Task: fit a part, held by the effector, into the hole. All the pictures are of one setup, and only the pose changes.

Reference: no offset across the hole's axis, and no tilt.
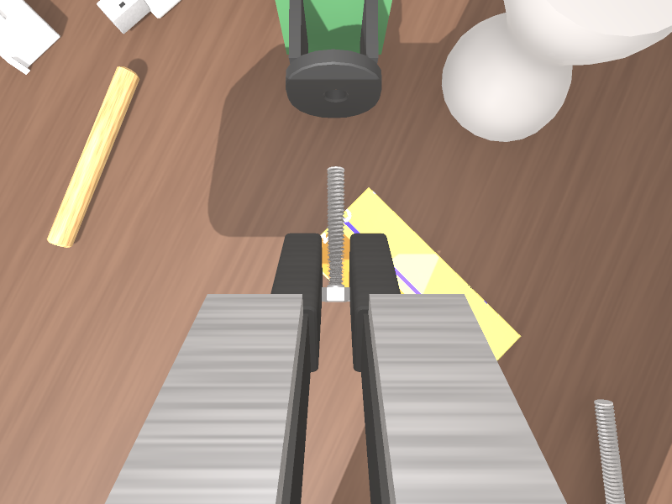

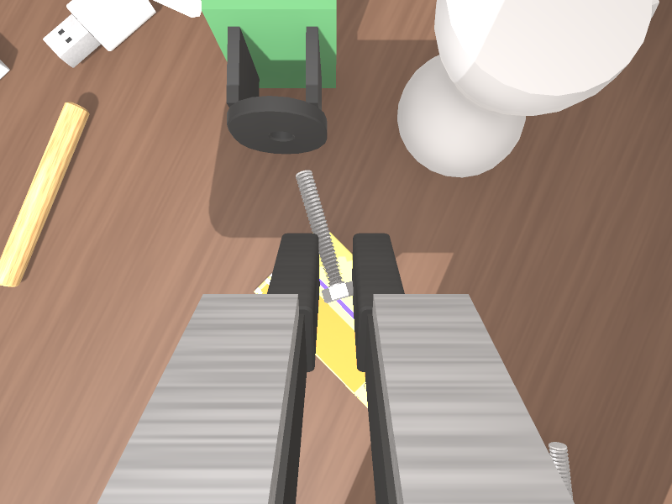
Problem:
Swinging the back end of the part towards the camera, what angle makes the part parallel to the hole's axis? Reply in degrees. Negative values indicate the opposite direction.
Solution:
-5

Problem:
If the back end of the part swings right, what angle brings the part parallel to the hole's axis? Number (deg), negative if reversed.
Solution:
-16
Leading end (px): (303, 173)

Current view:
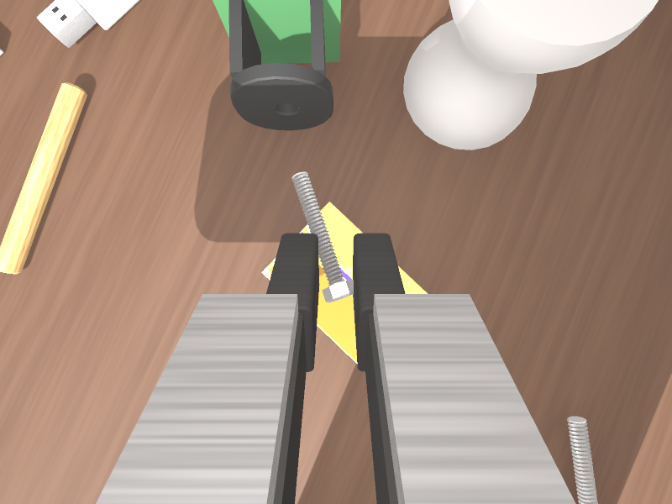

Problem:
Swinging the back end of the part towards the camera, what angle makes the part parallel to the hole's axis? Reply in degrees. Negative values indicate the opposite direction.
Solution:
-7

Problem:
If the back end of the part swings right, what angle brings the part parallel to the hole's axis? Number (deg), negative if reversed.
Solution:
-17
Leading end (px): (299, 175)

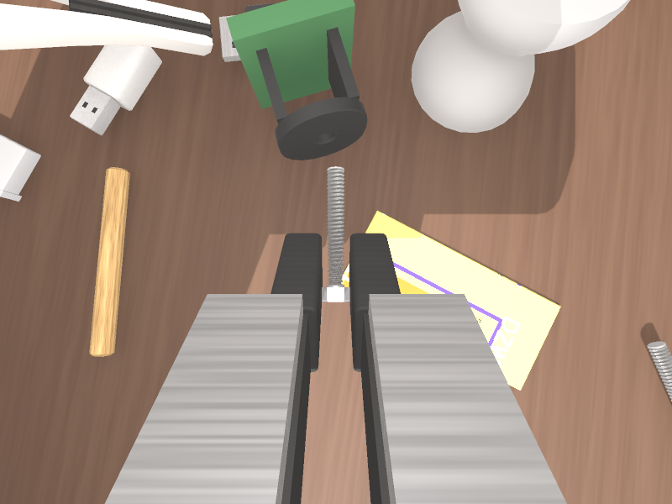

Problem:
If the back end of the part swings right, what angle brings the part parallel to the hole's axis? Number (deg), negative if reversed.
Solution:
17
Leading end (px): (335, 168)

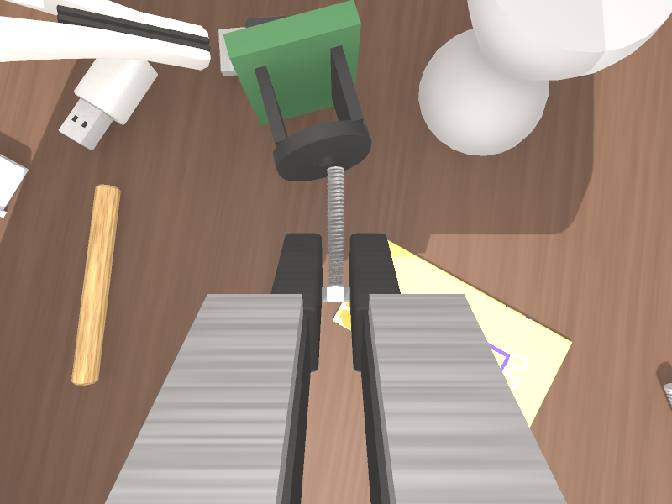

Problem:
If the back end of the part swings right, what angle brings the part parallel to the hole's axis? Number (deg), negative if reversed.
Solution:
16
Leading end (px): (335, 168)
